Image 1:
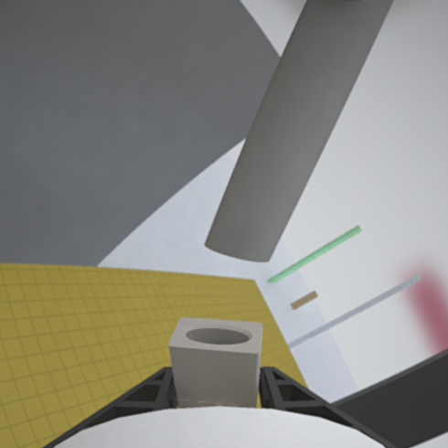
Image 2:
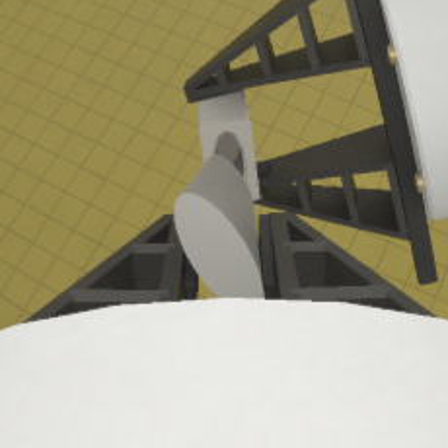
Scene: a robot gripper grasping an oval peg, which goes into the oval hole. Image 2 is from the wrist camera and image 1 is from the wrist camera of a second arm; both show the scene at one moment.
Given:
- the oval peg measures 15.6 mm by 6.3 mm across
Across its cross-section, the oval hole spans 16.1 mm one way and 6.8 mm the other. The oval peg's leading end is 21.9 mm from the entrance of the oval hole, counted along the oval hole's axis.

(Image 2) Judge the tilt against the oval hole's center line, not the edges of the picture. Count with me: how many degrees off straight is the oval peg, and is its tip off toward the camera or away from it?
22 degrees, away from the camera.
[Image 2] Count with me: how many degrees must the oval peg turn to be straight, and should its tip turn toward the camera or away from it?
22 degrees, toward the camera.
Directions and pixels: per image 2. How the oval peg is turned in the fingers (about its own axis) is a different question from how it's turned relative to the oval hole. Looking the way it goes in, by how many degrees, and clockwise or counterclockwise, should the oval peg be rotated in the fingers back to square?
It should be rotated 31° clockwise back to square.
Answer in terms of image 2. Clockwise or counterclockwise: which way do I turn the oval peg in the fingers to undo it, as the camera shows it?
clockwise
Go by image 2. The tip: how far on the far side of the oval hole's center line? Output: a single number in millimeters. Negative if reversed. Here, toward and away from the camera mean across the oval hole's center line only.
-5
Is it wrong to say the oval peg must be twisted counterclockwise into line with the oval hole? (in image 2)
Yes
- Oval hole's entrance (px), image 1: (216,333)
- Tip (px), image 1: (238,252)
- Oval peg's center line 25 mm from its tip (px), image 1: (286,143)
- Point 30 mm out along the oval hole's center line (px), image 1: (212,215)
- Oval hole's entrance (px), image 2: (229,163)
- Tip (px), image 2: (230,185)
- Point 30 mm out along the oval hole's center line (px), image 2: (237,225)
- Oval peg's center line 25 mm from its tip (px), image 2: (228,199)
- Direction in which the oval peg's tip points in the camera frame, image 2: [0.02, -0.05, 1.00]
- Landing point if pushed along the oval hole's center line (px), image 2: (225,144)
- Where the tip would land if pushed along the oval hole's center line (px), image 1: (238,334)
